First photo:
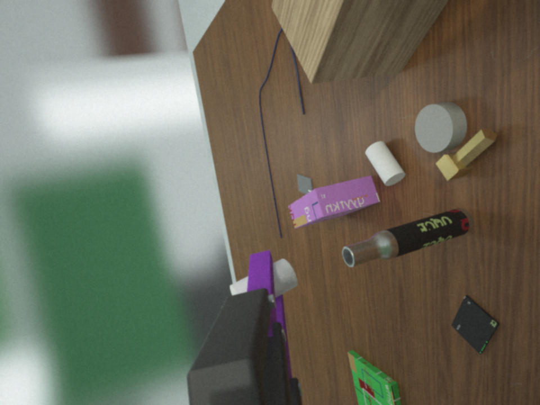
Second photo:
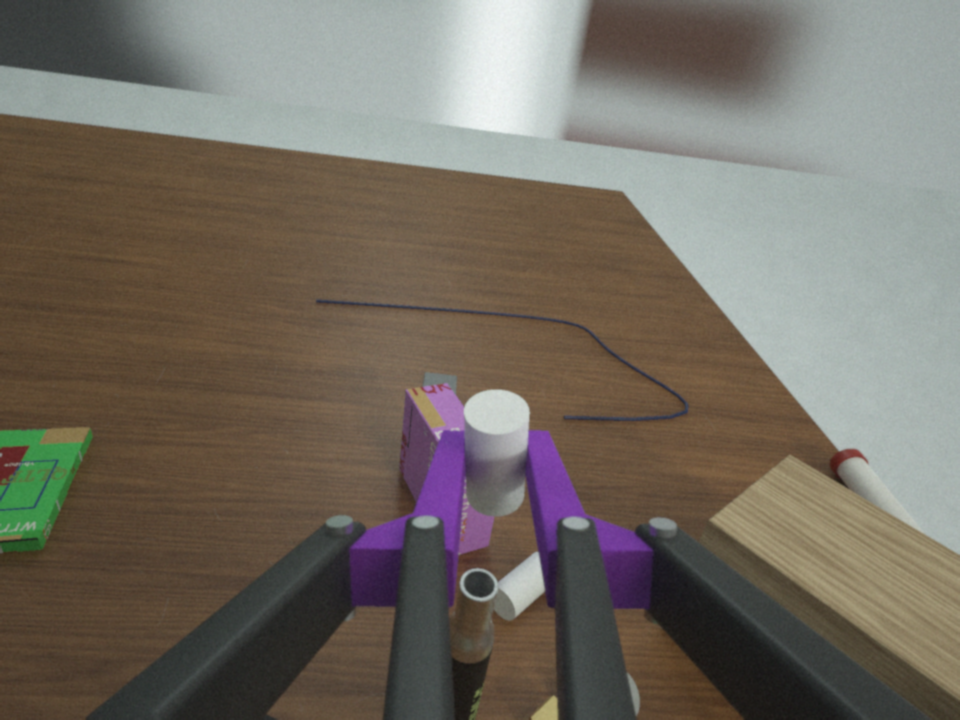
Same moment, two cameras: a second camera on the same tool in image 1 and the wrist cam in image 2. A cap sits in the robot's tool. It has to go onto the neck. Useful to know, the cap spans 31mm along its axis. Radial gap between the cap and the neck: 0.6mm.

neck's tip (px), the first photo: (347, 257)
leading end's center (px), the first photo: (289, 272)
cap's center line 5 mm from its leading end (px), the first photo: (281, 276)
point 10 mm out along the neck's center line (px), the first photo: (332, 262)
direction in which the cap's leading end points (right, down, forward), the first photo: [0.85, -0.37, 0.36]
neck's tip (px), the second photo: (479, 584)
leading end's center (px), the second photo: (495, 493)
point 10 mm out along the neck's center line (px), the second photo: (483, 562)
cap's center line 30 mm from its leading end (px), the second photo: (496, 414)
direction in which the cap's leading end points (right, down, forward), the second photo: [0.00, 0.79, 0.61]
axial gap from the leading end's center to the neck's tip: 34.4 mm
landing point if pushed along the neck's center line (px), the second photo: (478, 574)
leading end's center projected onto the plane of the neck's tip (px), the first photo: (344, 254)
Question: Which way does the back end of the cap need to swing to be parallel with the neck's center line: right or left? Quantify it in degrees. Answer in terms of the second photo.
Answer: right, 6.6°
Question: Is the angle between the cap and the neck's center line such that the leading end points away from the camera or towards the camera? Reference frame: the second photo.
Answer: away
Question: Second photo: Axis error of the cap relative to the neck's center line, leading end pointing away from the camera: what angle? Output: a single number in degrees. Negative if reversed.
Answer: 7.4
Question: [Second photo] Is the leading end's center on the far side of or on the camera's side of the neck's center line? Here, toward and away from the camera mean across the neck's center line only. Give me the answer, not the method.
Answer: far side
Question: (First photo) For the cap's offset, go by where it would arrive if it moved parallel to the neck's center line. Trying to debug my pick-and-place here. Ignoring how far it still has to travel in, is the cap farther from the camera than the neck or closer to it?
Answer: Farther
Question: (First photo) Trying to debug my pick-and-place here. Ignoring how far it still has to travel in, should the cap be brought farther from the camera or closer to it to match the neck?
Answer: Closer
